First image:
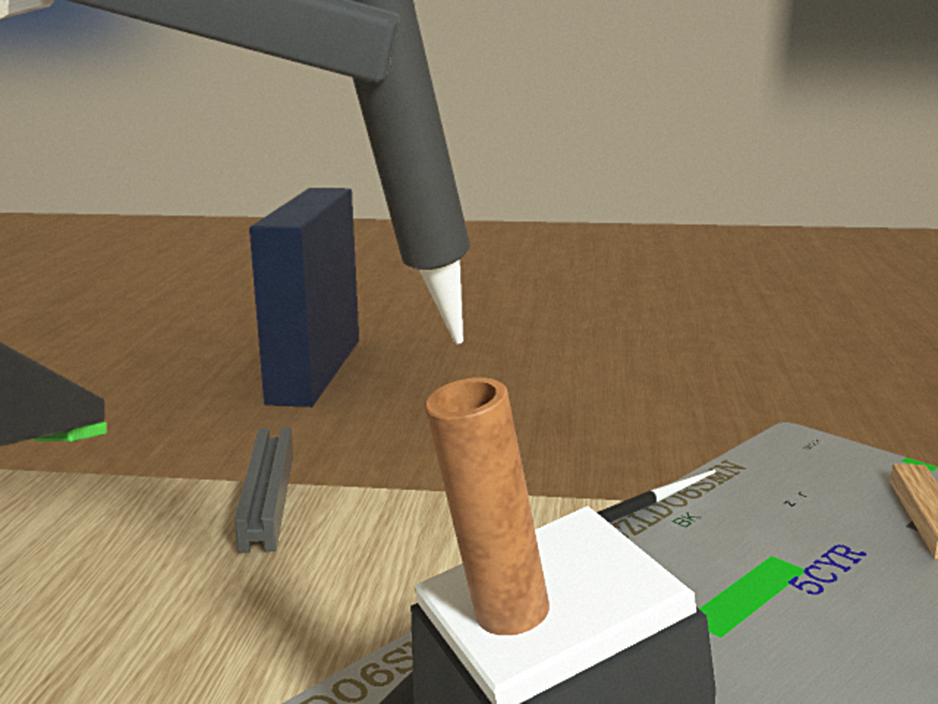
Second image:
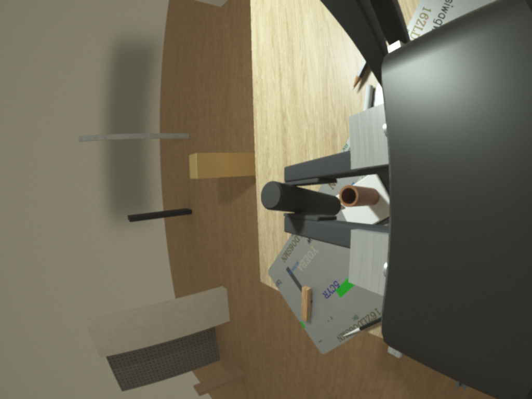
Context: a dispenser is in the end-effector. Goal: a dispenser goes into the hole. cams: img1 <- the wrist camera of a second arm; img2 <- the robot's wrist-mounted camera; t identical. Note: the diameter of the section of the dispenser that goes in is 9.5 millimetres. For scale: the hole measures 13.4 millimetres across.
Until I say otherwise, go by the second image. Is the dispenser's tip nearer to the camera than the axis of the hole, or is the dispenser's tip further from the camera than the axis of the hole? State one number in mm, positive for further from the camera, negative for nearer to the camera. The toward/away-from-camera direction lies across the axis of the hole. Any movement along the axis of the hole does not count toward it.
0
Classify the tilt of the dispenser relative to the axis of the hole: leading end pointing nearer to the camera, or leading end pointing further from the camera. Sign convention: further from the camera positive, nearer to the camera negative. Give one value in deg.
1
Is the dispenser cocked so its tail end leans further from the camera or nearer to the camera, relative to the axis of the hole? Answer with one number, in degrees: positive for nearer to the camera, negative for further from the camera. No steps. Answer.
1
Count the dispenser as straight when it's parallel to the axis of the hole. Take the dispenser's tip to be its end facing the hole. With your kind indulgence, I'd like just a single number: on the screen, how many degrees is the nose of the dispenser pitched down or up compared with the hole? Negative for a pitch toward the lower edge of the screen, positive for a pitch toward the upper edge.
-6°
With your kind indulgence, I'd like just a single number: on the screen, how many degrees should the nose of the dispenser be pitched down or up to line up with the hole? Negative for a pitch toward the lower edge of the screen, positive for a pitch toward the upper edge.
+6°
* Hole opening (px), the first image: (465, 396)
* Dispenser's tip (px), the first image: (458, 341)
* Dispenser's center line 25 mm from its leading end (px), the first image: (432, 238)
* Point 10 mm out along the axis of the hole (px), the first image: (456, 354)
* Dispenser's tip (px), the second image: (344, 208)
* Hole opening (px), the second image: (348, 196)
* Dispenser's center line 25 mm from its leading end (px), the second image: (330, 205)
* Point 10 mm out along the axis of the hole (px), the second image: (343, 195)
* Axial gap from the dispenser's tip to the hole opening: 9 mm
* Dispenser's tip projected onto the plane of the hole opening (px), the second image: (348, 207)
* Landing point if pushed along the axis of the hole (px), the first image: (466, 377)
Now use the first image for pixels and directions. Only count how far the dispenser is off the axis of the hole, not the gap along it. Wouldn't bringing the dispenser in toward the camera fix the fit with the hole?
Yes
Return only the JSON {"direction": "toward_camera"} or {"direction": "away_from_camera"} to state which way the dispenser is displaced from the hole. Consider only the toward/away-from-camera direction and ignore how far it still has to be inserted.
{"direction": "away_from_camera"}
